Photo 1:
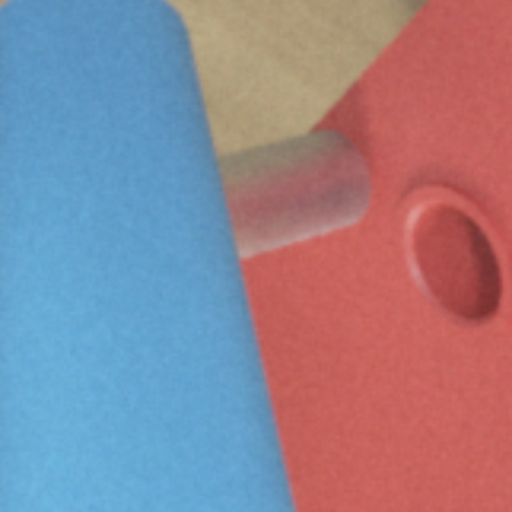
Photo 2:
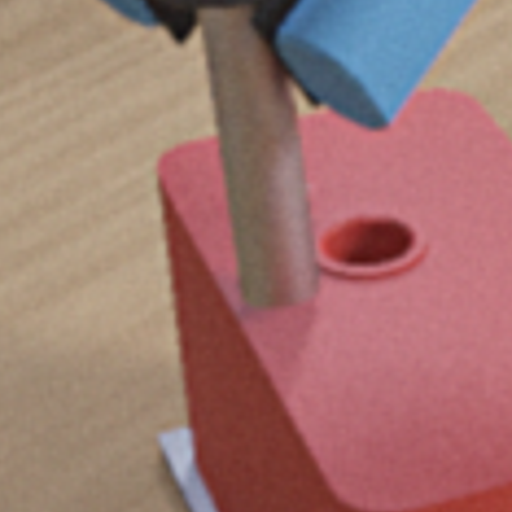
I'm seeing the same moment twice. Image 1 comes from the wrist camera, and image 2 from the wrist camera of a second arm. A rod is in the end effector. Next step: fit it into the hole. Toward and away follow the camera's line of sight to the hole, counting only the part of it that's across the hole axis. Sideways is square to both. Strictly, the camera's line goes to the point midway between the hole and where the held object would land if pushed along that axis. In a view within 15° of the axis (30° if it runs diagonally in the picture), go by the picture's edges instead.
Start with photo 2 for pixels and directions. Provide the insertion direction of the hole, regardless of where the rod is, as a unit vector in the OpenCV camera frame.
[0.04, 0.86, 0.51]

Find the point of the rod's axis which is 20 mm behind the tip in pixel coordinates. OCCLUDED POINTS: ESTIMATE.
[261, 150]

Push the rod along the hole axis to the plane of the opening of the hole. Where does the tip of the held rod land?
[281, 295]

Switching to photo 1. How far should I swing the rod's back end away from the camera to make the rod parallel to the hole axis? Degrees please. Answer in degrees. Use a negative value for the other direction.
7.1

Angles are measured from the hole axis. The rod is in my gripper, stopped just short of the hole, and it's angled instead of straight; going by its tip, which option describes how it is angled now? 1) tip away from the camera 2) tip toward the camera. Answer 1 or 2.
1

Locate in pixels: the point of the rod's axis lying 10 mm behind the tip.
[274, 194]

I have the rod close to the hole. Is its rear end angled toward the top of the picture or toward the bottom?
Top

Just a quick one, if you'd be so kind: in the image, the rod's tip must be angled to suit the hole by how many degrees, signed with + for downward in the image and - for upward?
-2.2°

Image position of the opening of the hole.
[451, 263]

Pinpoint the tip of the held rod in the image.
[334, 177]

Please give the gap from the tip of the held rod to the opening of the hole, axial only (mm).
0.8

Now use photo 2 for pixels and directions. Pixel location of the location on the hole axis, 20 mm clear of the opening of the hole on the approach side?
[358, 112]

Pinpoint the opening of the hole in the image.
[367, 241]

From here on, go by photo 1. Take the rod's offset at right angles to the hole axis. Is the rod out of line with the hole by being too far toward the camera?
No

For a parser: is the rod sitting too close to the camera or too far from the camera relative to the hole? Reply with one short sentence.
It is too far from the camera.

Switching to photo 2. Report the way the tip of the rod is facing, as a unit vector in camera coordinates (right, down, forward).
[0.09, 0.91, 0.40]

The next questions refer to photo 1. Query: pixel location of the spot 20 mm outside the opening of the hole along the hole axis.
[313, 321]

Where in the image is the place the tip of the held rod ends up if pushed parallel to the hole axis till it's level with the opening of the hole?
[339, 175]

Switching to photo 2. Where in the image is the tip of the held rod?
[280, 290]
